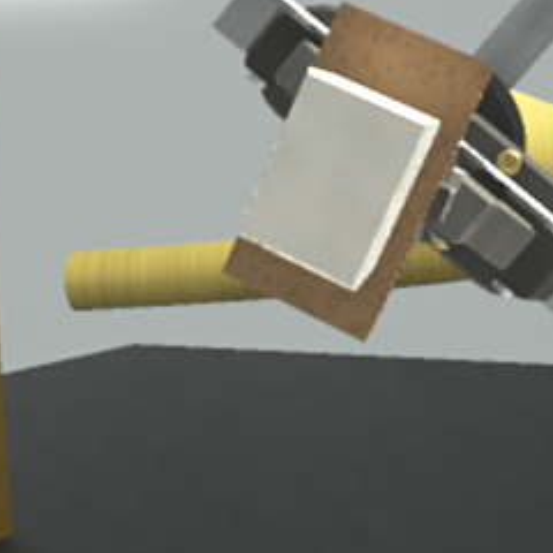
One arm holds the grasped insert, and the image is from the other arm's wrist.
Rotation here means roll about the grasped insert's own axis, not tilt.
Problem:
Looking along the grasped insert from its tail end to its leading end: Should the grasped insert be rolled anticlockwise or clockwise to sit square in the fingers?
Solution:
anticlockwise
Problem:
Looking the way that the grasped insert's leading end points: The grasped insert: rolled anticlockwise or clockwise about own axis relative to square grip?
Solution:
clockwise
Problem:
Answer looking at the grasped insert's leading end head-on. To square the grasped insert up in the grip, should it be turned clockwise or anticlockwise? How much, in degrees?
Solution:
clockwise, 16°
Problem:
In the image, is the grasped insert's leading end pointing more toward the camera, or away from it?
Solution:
toward
